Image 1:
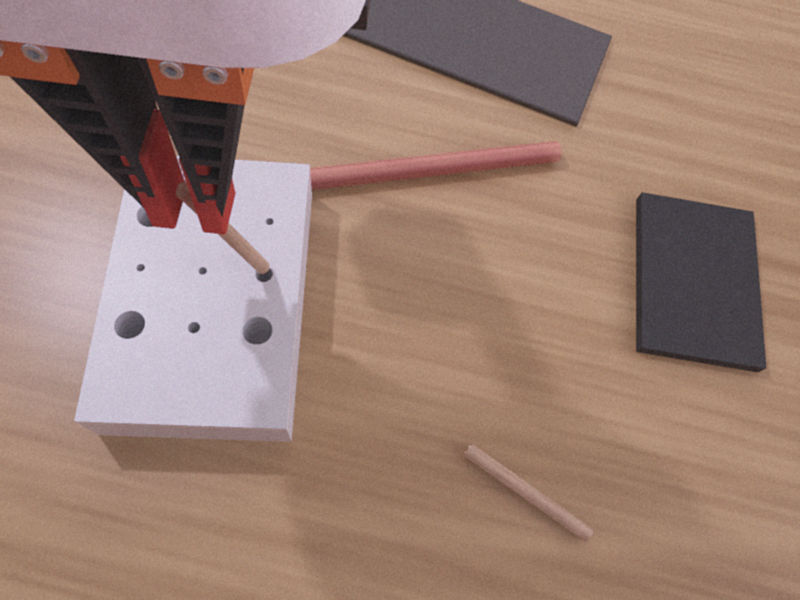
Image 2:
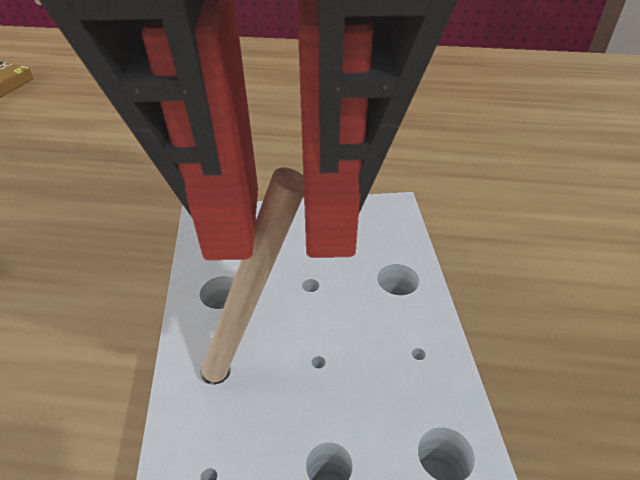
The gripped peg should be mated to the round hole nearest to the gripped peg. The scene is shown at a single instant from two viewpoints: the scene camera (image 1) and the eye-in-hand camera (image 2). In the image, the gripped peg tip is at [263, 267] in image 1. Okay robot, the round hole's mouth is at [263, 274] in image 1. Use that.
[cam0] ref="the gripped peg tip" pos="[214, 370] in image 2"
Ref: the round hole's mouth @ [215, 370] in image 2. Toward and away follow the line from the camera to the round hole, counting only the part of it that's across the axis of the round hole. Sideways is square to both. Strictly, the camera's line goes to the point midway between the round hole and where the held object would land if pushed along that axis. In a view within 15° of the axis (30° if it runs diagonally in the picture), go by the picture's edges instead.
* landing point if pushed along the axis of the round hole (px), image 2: [216, 377]
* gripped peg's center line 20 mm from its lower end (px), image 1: [234, 239]
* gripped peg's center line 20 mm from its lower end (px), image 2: [238, 310]
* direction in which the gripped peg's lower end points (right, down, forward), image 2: [-0.34, 0.69, 0.64]
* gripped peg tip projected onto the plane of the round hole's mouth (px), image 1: [263, 270]
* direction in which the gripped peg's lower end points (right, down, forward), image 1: [0.27, 0.40, 0.88]

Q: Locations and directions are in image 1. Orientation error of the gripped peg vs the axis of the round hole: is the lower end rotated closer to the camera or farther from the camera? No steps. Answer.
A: closer

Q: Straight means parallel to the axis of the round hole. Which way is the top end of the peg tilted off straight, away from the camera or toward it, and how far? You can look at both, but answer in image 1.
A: Away from the camera, 8 degrees

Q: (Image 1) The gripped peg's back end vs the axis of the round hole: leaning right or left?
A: left

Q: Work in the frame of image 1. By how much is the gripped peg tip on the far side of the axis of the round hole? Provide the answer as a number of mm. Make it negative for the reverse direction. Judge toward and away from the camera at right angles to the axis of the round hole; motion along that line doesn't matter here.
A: 1.4
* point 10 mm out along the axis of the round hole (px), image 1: [260, 261]
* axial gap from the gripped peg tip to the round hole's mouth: 2.4 mm
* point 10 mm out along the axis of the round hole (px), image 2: [208, 342]

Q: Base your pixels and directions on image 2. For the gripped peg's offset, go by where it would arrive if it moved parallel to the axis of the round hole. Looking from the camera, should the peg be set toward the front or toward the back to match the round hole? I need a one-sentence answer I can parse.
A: It should be set toward the back.

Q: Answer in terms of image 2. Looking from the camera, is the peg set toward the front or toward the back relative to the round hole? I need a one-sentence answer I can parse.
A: It is set toward the front.
